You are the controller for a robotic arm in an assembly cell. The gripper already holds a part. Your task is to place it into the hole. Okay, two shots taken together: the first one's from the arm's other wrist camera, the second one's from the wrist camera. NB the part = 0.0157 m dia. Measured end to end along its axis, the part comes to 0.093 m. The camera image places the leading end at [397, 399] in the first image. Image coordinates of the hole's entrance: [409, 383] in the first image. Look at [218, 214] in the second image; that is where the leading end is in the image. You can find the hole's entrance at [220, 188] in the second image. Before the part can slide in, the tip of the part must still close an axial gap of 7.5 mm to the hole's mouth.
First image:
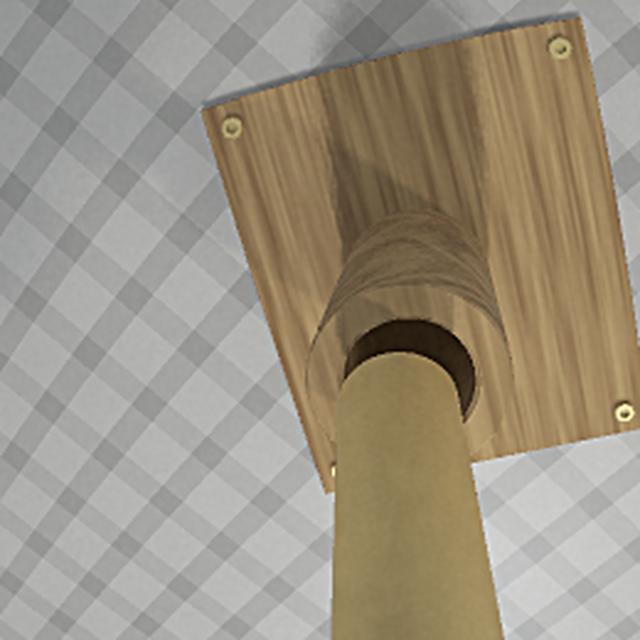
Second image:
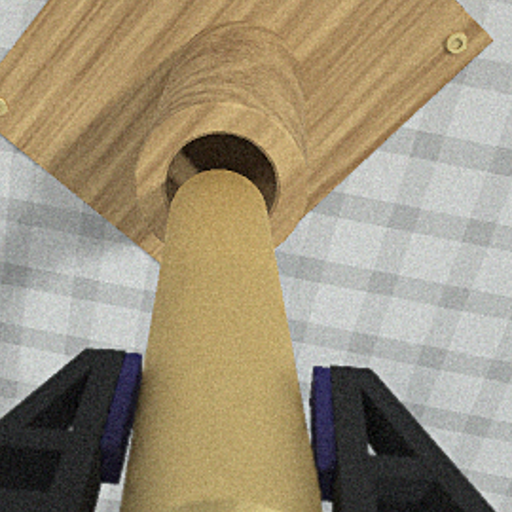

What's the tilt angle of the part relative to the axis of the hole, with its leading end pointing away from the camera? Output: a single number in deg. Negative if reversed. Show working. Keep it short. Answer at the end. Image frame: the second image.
Leading end at [218, 214]
50 mm back along its center line: [219, 344]
If it were straight, that would be at [189, 397]
The difference has a component of 54.2 px toward the camera
At about 7.32 px/mm, that's 54.2 / 7.32 = 7.4 mm
Its back end leans asin(7.4 / 50) = 9° that way, so its leading end points away from the camera
Final answer: +9

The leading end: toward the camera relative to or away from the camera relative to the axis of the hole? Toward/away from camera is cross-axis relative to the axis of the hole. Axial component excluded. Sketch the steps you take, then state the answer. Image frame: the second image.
The second image: leading end at [218, 214], hole at [220, 188]
The first image: leading end at [397, 399], hole at [409, 383]
Let g be the gap along the axis, d the offset away from the second image's camera, and s the offset to the right in the second image
s ≈ 0.3 mm
In the second image it looks 4.3 mm out along the axis: 0.39 g + 0.92 d = 4.3
In the first image it looks 2.2 mm out along the axis: 0.38 g - 0.57 d + 0.73 s = 2.2
Solving: g = 7.5 mm, d = 1.5 mm
Final answer: Away

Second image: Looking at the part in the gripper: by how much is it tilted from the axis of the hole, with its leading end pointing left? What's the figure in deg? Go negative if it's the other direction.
+3
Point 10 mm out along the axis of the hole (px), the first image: [406, 412]
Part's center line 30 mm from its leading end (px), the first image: [409, 551]
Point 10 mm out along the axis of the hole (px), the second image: [216, 213]
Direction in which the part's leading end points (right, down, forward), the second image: [0.03, -0.38, 0.93]
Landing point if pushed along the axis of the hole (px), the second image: [221, 196]
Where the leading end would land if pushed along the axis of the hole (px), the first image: [400, 378]

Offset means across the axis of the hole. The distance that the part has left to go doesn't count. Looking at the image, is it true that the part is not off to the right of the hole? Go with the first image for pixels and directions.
Yes

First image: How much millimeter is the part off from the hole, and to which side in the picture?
1.3 mm to the left
